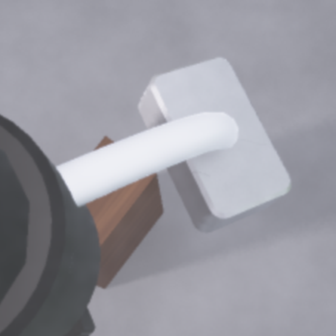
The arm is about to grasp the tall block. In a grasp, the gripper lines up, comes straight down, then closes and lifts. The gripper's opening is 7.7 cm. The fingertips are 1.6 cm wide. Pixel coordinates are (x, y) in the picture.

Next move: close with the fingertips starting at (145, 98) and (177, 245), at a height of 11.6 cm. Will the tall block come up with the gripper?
No
